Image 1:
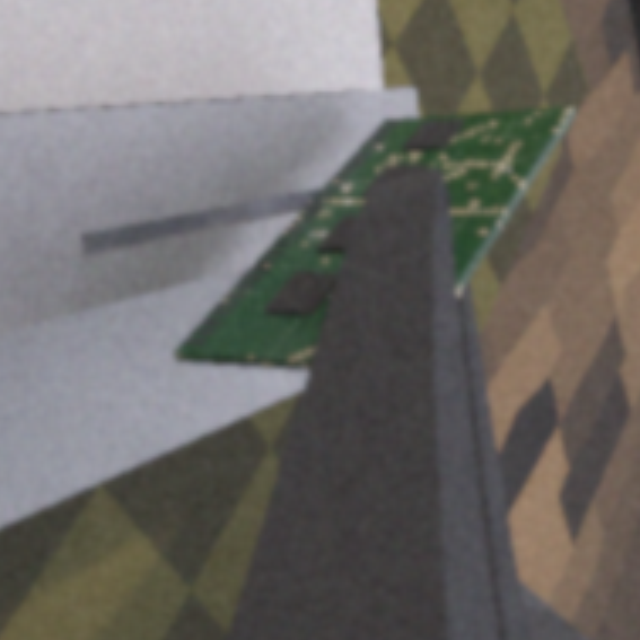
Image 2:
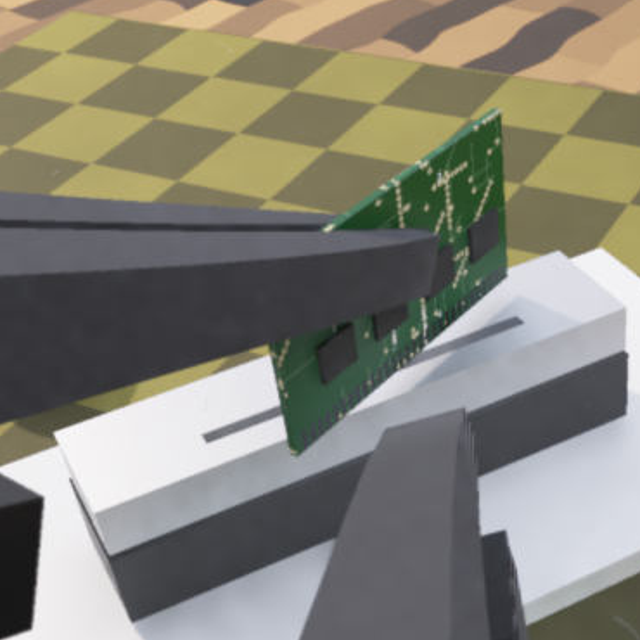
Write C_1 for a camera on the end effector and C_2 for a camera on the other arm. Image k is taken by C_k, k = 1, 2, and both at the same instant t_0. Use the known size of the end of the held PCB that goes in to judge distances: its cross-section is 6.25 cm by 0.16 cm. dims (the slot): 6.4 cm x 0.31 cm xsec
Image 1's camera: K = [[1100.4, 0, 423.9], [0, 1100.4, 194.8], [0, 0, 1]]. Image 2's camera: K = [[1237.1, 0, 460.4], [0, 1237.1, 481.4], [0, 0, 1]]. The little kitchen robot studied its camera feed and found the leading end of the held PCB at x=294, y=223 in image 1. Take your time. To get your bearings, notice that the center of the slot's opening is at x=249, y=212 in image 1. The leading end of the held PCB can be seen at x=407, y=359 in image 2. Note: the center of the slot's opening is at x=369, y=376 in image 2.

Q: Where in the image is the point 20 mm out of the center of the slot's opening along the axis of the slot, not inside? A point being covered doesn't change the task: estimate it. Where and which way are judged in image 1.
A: x=364, y=209

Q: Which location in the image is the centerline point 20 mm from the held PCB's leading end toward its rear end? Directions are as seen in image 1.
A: x=408, y=222

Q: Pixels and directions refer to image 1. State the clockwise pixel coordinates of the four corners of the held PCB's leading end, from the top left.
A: x=381, y=121, x=383, y=130, x=180, y=356, x=175, y=347

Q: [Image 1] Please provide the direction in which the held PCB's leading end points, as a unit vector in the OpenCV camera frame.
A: [-0.87, 0.02, 0.50]

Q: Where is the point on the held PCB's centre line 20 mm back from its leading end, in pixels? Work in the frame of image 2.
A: x=397, y=263

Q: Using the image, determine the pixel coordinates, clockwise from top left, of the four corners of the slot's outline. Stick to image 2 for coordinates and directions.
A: x=200, y=434, x=516, y=315, x=525, y=323, x=206, y=444

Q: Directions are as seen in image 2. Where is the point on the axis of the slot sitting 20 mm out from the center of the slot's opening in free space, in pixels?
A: x=356, y=282

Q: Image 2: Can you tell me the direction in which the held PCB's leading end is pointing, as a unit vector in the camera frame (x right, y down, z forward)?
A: [0.06, 0.74, 0.67]

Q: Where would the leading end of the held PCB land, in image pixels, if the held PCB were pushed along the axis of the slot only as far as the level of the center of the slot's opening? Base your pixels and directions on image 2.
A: x=409, y=371

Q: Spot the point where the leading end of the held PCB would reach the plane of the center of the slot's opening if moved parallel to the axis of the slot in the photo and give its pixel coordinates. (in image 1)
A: x=279, y=224

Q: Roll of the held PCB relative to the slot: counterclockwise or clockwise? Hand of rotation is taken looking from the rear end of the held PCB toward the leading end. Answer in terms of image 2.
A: counterclockwise

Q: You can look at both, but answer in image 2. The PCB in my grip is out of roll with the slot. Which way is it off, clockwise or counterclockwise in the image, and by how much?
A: Counterclockwise, by 25°.

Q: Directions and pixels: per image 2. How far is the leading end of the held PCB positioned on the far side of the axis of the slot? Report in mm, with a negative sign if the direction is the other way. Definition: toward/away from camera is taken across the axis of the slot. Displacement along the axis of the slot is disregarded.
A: +0.1

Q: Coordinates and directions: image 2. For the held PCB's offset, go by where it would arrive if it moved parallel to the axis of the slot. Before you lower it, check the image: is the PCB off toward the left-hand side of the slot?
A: No

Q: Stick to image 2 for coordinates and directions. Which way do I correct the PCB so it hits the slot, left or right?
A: left

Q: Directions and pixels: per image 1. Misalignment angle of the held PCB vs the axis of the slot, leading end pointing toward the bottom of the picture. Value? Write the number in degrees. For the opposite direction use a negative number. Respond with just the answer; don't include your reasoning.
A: 0

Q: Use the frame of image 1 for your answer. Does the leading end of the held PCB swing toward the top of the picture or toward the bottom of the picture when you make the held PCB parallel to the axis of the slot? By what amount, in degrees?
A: 0°
